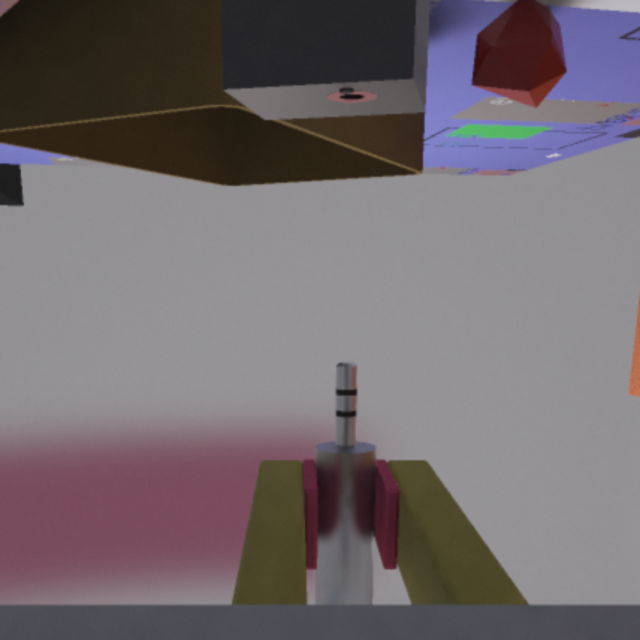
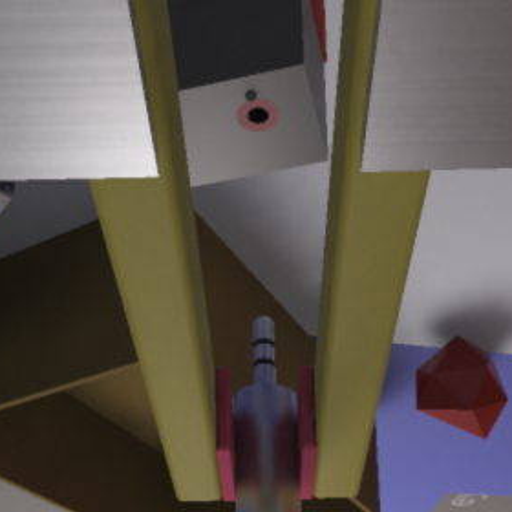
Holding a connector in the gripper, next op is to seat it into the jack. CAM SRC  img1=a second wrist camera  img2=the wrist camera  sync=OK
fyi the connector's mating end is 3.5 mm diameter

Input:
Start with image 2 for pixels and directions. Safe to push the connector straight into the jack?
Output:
Yes. It's lined up and straight, so guide it straight in.
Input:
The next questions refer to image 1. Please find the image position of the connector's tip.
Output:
x=346, y=362
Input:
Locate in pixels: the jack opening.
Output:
x=351, y=96
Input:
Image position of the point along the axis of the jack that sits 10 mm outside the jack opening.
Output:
x=350, y=169
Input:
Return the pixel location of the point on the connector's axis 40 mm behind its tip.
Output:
x=343, y=591
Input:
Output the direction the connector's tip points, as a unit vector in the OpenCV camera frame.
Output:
[0.00, -0.96, -0.26]
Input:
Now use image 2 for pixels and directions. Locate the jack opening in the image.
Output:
x=258, y=115
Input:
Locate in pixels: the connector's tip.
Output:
x=262, y=320
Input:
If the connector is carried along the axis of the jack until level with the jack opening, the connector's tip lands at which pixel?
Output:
x=257, y=115
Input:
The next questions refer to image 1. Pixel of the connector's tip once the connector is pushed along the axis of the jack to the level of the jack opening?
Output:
x=351, y=96
